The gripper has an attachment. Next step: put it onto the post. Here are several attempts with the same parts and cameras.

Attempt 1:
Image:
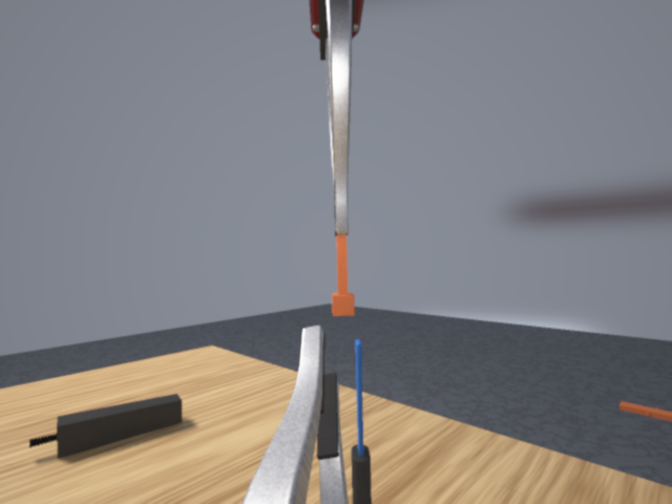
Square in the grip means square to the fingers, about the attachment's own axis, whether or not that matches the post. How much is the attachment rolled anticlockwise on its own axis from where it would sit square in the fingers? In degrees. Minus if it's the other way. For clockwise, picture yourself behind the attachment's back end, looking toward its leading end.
0

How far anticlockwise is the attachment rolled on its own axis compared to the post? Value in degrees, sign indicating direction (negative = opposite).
0

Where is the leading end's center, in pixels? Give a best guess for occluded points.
(343, 313)

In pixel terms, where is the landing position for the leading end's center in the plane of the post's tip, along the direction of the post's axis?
(343, 344)

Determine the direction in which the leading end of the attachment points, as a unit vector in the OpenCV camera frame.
[0.02, 1.00, -0.04]

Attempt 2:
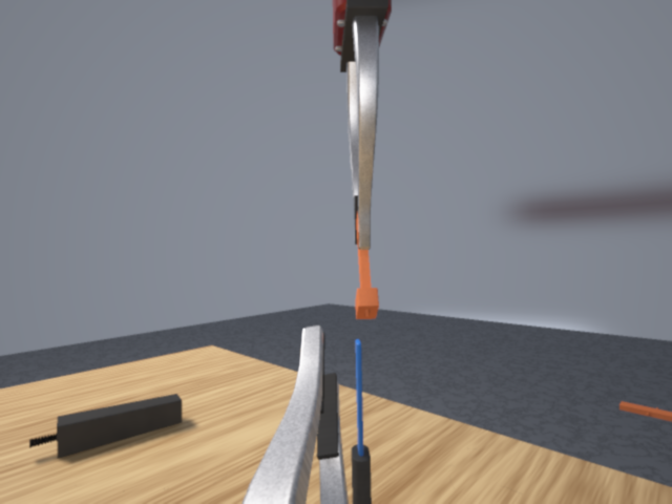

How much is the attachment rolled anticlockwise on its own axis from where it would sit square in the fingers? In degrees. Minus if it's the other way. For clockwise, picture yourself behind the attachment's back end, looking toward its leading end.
0

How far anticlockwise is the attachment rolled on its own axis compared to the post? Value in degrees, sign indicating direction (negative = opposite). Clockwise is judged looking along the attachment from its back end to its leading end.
0

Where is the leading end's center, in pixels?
(367, 312)

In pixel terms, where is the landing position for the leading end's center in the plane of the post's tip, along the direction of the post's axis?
(367, 341)

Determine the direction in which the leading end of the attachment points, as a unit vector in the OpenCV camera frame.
[0.02, 0.86, -0.51]

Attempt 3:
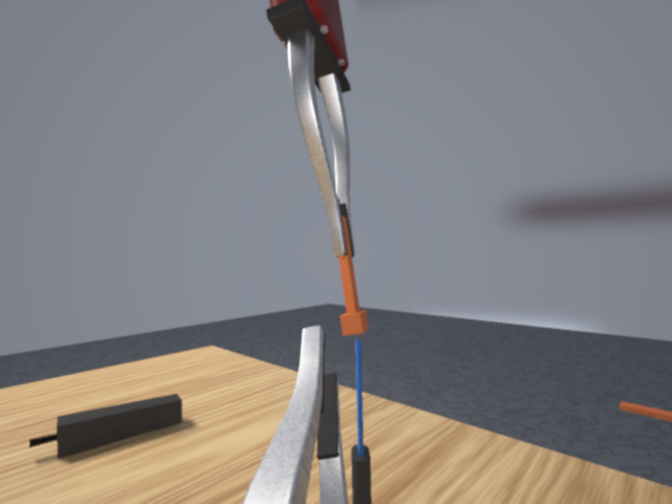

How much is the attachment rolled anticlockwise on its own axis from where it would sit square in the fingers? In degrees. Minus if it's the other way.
3

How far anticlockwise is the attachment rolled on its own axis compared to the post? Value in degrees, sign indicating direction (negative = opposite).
-15

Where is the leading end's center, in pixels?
(356, 332)

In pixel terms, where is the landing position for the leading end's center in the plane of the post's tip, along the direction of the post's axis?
(356, 342)

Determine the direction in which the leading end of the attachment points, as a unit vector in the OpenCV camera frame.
[0.14, 0.98, -0.10]

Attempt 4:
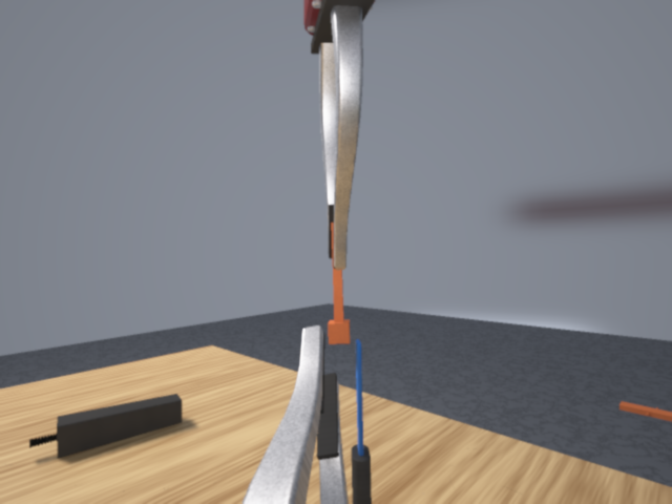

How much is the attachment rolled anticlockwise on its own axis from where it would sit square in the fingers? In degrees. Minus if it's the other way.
-10

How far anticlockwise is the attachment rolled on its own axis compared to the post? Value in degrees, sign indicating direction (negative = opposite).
-3

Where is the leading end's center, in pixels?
(339, 341)

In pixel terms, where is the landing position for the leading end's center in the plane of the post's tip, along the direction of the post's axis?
(339, 343)

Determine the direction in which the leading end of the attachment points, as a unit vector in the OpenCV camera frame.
[0.03, 1.00, -0.08]

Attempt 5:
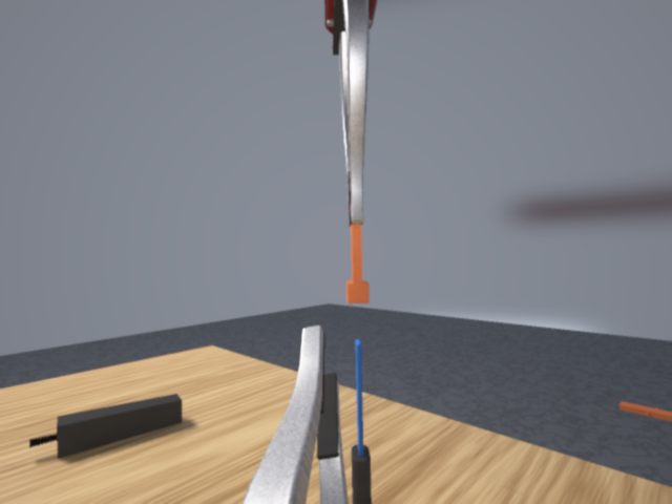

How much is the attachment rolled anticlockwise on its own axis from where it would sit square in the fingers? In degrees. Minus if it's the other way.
0

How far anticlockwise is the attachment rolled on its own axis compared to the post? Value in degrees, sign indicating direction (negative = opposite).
0

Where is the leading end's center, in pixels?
(357, 301)

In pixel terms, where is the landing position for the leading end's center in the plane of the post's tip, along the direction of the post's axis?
(358, 341)

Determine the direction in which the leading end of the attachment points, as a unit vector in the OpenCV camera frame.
[0.02, 1.00, 0.00]

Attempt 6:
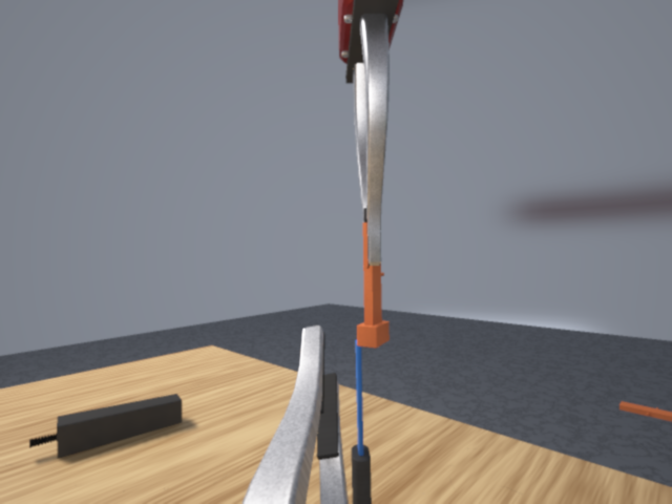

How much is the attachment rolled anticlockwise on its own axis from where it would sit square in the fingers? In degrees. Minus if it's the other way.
-30

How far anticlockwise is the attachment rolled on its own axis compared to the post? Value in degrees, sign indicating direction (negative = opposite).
-30

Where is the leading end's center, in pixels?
(373, 343)

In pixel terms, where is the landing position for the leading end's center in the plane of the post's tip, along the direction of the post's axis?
(373, 343)

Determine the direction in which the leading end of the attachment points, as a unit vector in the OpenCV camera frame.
[0.01, 1.00, -0.01]

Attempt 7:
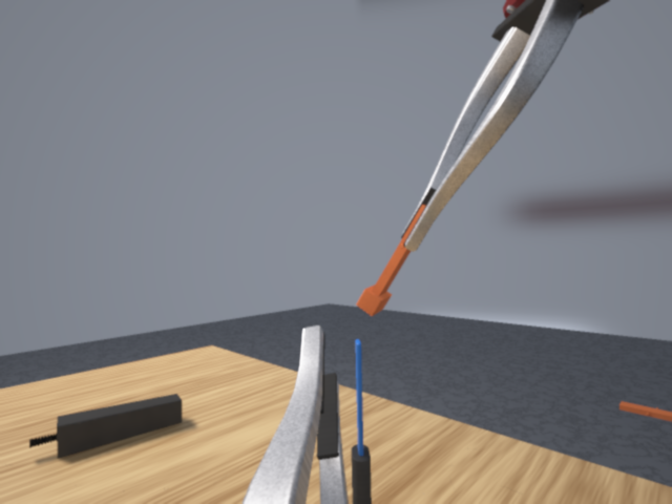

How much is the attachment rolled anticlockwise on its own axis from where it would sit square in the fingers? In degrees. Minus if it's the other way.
-24

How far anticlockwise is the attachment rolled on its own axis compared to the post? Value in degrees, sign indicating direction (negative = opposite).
-26

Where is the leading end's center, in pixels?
(369, 307)

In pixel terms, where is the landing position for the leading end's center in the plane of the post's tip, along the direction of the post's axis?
(370, 338)

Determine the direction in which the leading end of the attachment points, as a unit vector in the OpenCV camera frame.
[-0.45, 0.85, 0.29]

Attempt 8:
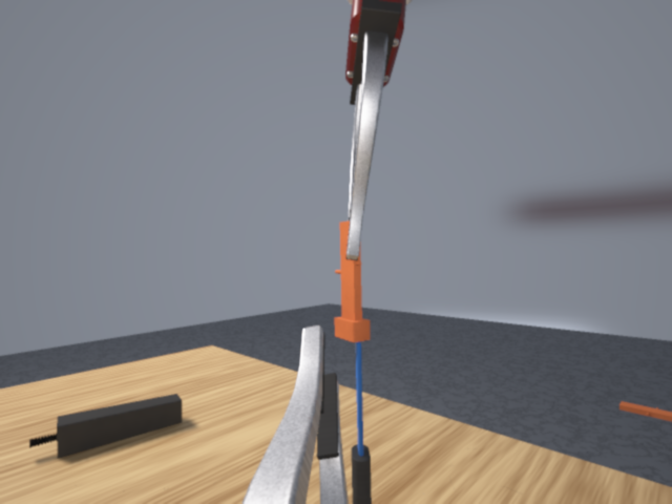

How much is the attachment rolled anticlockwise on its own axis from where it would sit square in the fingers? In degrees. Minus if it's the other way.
30

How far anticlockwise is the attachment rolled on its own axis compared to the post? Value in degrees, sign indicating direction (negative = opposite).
31

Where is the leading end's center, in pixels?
(352, 338)

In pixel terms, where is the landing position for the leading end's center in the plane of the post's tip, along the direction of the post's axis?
(352, 341)

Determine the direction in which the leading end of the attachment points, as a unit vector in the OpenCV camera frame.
[0.02, 1.00, 0.00]
